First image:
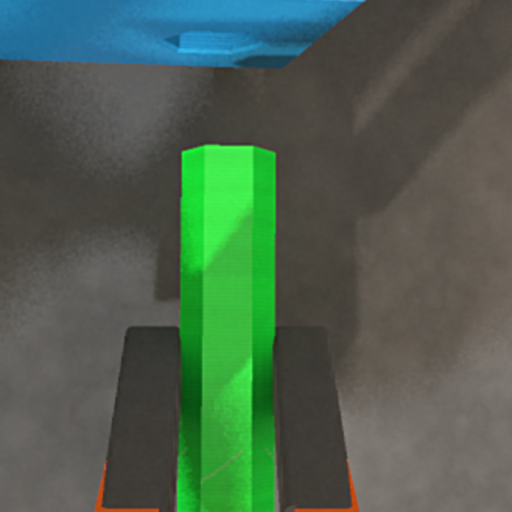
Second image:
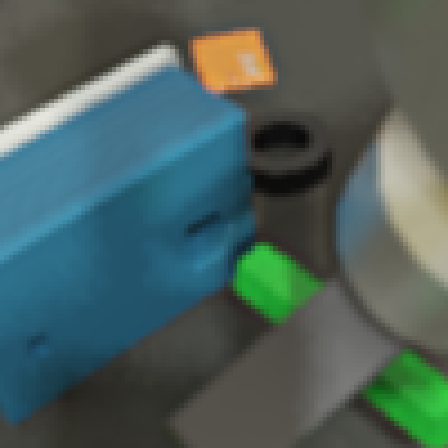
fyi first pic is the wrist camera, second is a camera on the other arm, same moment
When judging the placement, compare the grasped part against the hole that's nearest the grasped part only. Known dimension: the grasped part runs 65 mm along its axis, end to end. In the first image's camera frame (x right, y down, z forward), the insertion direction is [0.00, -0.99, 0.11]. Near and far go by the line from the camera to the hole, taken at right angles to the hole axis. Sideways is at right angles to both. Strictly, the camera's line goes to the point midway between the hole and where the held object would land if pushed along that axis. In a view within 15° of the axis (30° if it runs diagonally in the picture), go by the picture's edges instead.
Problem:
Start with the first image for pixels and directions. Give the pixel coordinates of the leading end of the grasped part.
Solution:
(228, 152)
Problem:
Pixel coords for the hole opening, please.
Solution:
(212, 43)
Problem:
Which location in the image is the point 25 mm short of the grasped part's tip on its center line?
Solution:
(227, 315)
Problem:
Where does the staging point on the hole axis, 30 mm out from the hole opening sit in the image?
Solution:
(212, 235)
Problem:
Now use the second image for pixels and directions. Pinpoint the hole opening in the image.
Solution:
(205, 241)
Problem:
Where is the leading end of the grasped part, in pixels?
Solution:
(256, 269)
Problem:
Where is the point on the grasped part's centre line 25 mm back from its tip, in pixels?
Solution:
(324, 323)
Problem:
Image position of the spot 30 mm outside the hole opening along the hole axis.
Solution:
(283, 304)
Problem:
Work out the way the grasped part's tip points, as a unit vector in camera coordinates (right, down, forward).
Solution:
[-0.68, -0.54, 0.49]
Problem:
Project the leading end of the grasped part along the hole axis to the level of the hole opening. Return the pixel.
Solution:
(213, 235)
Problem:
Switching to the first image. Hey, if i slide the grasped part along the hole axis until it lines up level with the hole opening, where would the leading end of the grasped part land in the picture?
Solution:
(228, 43)
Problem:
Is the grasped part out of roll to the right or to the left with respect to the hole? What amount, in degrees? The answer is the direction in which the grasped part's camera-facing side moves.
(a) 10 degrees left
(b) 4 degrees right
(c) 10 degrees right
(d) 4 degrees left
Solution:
a
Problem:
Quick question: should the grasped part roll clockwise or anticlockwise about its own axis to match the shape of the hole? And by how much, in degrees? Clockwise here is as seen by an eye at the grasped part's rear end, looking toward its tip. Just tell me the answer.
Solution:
10 degrees clockwise
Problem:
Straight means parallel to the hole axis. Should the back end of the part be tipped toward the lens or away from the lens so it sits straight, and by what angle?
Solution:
Away from the lens, 2°
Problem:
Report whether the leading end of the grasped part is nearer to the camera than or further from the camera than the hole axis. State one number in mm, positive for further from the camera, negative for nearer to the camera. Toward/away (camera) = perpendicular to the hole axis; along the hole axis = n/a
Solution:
0
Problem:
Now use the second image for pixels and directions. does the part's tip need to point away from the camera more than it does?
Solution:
no
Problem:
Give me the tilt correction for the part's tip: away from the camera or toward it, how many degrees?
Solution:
Toward the camera, 2°
